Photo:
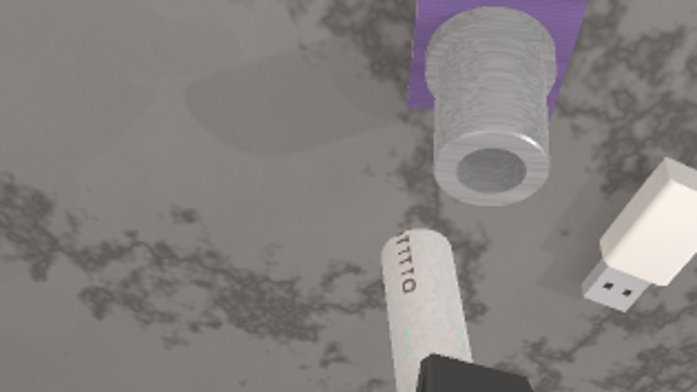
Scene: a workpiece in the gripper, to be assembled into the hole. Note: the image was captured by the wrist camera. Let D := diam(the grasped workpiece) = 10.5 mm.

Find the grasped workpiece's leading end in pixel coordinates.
(416, 252)
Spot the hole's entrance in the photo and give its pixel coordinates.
(491, 171)
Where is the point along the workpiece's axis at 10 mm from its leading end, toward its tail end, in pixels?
(424, 303)
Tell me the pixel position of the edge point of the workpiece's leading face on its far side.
(417, 275)
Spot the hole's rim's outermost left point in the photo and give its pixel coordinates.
(456, 171)
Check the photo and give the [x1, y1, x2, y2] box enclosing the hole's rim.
[456, 148, 526, 193]
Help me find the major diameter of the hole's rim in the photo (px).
70 px
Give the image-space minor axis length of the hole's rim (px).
45 px
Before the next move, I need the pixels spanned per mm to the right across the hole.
5.8
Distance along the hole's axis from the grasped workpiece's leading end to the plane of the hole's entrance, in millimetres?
23.3 mm
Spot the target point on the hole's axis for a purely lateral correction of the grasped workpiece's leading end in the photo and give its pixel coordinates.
(491, 288)
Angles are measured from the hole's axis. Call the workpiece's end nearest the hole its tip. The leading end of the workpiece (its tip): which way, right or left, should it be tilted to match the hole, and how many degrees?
Right, 9°
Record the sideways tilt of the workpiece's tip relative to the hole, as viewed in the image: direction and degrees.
Left, 9°
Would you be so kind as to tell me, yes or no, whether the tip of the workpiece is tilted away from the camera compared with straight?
Yes
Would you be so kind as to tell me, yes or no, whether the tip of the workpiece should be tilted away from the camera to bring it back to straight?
No
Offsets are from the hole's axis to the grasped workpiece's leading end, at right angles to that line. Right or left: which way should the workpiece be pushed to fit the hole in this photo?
It should be pushed to the right.
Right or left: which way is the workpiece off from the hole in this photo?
It's off to the left.
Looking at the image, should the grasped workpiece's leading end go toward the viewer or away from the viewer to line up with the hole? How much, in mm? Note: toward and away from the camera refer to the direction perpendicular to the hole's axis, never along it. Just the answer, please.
Away, 9.7 mm
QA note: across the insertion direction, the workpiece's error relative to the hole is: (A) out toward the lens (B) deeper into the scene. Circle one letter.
A
